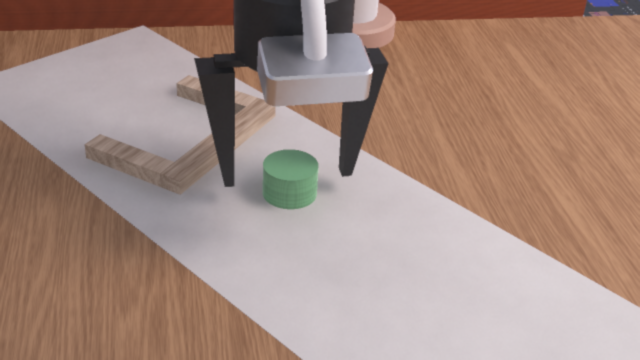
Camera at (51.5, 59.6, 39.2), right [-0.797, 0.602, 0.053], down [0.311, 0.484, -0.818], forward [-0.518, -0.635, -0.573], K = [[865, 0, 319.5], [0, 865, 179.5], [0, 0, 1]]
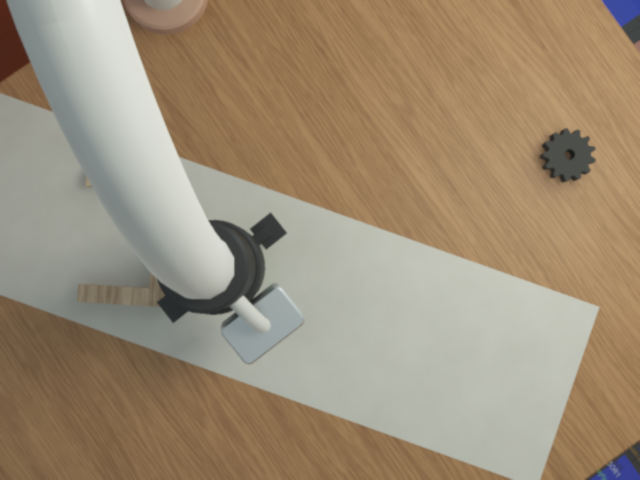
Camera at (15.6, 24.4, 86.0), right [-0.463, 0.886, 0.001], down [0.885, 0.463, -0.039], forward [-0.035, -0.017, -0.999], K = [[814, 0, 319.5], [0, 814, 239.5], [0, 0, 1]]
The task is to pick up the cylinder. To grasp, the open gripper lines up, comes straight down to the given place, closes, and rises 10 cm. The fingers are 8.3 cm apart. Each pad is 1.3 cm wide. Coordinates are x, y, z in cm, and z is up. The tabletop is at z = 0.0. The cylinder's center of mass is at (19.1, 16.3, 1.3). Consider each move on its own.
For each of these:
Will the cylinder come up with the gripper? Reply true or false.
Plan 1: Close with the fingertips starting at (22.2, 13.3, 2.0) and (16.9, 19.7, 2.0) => true
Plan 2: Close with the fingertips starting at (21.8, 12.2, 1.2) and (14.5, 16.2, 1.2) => false
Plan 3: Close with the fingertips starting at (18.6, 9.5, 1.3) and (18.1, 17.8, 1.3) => false
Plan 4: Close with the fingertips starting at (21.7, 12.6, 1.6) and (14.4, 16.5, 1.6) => false
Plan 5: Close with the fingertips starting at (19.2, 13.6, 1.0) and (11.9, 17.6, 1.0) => false
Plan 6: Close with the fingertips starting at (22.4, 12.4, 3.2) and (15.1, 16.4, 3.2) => false
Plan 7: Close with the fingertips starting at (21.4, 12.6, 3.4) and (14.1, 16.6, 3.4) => false
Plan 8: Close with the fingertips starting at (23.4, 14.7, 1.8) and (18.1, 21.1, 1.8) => false
